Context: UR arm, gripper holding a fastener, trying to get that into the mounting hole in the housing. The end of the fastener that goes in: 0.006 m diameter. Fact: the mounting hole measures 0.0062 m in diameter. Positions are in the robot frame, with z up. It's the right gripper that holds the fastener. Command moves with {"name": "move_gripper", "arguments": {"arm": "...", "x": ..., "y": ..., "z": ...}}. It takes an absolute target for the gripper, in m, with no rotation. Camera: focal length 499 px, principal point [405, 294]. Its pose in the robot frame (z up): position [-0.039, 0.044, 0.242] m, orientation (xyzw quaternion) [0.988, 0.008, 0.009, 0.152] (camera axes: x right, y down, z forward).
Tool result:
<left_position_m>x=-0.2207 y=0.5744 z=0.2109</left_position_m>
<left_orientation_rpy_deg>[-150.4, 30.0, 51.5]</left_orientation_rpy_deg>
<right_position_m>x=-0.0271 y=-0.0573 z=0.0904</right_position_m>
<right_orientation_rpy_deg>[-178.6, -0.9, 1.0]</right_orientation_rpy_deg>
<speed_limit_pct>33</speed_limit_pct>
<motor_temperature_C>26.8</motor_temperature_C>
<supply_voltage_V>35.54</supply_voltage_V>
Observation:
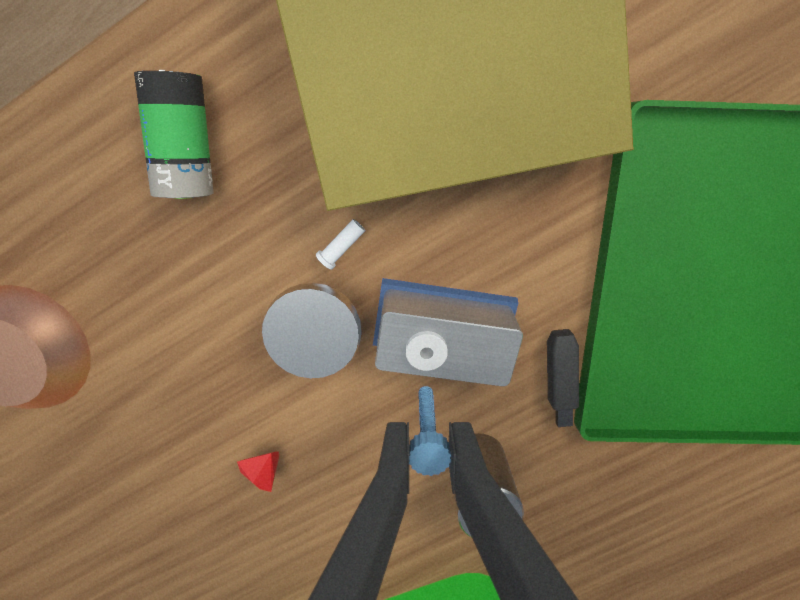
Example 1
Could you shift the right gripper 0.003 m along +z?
{"name": "move_gripper", "arguments": {"arm": "right", "x": -0.0271, "y": -0.0573, "z": 0.0934}}
